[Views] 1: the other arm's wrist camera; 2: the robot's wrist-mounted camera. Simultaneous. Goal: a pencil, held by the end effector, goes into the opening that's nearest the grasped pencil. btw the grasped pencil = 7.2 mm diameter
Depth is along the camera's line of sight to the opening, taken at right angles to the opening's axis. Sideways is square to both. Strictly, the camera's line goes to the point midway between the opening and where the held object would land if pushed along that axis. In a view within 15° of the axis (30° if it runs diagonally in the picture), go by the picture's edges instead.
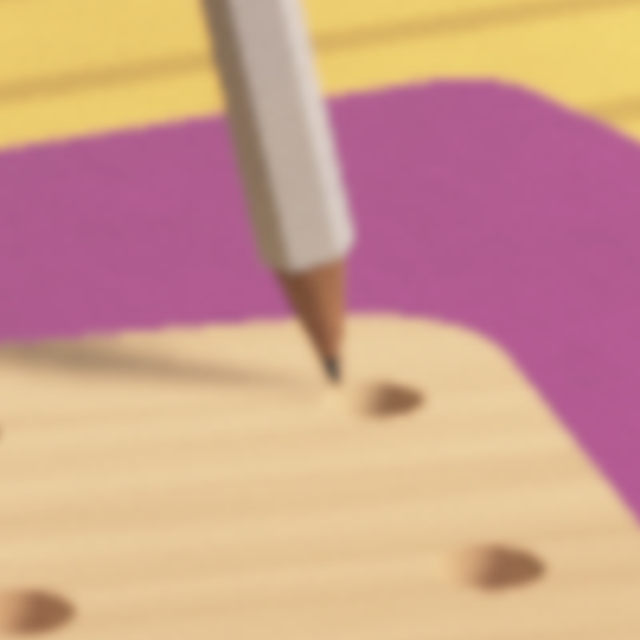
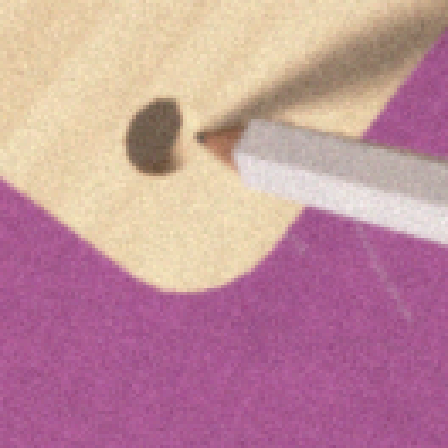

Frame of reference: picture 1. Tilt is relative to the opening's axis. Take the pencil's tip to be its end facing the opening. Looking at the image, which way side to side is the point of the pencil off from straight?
Right
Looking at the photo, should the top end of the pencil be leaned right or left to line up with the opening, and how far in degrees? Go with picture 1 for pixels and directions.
Right, 12°
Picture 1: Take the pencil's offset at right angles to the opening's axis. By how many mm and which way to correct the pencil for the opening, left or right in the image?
2.7 mm right
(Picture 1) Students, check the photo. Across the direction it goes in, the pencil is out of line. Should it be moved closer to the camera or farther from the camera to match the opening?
Closer
